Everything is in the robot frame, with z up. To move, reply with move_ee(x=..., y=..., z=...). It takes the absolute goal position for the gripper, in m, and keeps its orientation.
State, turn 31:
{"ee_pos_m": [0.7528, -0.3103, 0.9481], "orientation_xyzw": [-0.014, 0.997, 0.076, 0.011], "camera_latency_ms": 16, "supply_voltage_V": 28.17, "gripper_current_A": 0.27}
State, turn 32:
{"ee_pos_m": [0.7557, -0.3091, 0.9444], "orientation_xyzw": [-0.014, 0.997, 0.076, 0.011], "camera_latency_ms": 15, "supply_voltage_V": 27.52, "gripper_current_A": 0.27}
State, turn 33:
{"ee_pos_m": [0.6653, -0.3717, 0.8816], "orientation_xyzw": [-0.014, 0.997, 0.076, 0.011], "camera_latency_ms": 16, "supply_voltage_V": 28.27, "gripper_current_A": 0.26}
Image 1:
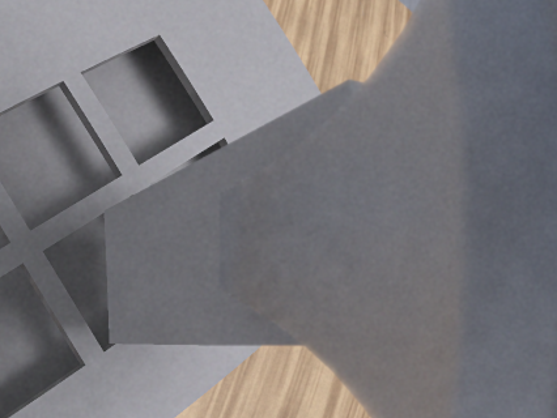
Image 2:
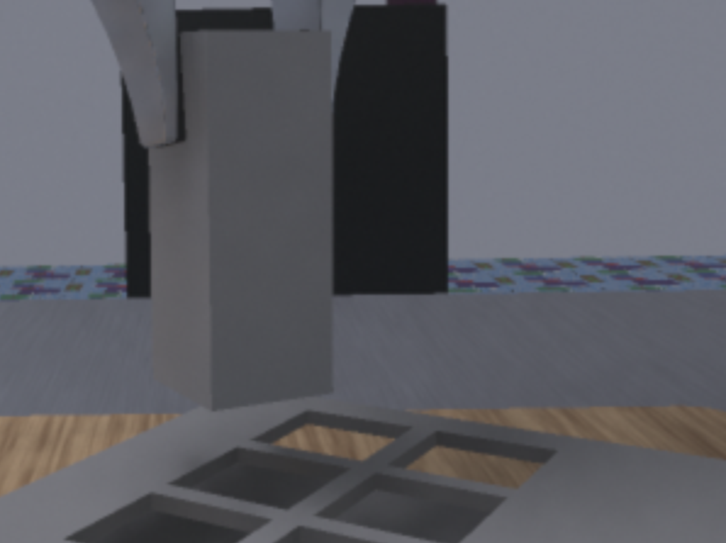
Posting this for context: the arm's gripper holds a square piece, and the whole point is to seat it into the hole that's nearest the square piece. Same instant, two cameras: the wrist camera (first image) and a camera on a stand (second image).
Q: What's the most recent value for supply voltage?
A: 28.27 V

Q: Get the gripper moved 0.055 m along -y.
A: move_ee(x=0.6653, y=-0.4267, z=0.8816)

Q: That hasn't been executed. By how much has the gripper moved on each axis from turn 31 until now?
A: [-0.0875, -0.0614, -0.0665]
